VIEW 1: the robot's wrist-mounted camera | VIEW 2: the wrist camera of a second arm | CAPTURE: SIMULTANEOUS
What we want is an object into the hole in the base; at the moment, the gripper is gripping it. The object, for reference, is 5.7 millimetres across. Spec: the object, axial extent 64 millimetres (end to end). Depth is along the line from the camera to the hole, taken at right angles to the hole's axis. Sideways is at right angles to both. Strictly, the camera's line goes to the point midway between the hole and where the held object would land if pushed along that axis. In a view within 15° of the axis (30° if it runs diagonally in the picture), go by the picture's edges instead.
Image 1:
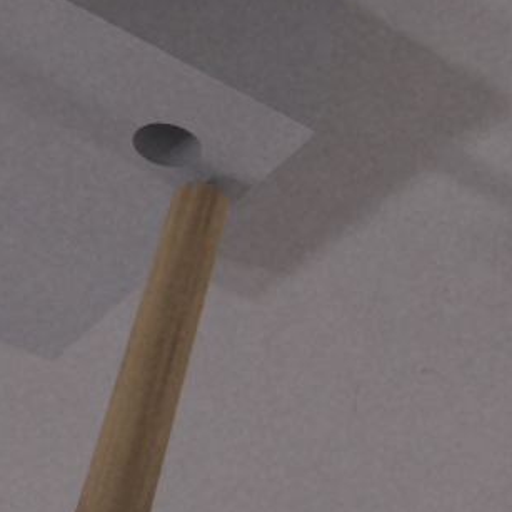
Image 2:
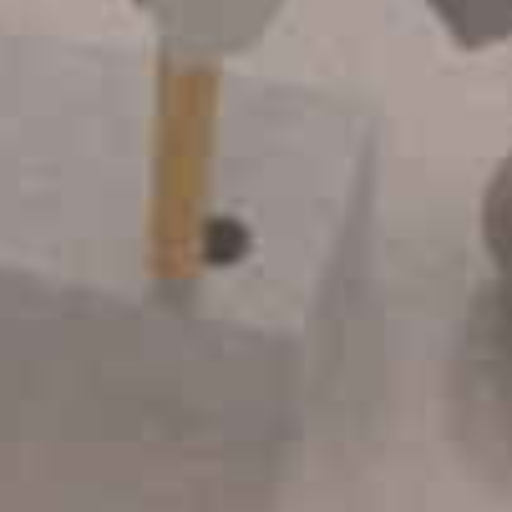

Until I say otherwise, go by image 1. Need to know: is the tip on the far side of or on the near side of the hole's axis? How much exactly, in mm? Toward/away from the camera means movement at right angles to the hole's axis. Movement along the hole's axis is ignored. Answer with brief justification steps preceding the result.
Image 1: tip at (201, 197), hole at (167, 145)
Image 2: tip at (175, 265), hole at (218, 240)
Let g be the gap along the axis, d the offset away from image 1's camera, and s the offset to the right in image 1
s ≈ 4.7 mm
In image 1 it looks 4.2 mm out along the axis: 0.79 g + 0.61 d - 0.02 s = 4.2
In image 2 it looks -4.5 mm across the axis (right is positive): -1.0 d + 0.03 s = -4.5
Solving: g = 1.9 mm, d = 4.6 mm
So: 4.6 mm to the far side
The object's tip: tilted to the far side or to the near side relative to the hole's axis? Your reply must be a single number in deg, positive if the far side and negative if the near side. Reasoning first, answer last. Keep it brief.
If it were straight, the object would be seen about 54° from end-on
It's seen about 50° from end-on
Its tail end leans 54 - 50 = 4° to the near side, so its tip points to the far side
So: 4
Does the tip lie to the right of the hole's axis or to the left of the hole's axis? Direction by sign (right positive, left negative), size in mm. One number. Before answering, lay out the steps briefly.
Tip at (201, 197), hole at (167, 145)
Gap along the axis ≈ 1.9 mm
Pushed straight in, it lands at (205, 183)
Its miss has a component of 46.6 px right
Scale that way ≈ 10.03 px/mm
Offset = 46.6 / 10.03 = 4.6 mm
So: 4.6
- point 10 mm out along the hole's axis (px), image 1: (142, 226)
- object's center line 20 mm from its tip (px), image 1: (155, 363)
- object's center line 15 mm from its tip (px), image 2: (181, 171)
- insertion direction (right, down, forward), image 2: [-0.02, 0.60, 0.80]
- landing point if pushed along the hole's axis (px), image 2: (176, 276)
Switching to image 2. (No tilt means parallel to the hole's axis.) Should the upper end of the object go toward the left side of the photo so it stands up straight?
Yes
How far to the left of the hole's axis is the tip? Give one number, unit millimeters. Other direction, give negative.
4.6
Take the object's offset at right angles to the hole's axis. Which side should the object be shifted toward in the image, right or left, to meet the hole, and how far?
Right, 4.6 mm
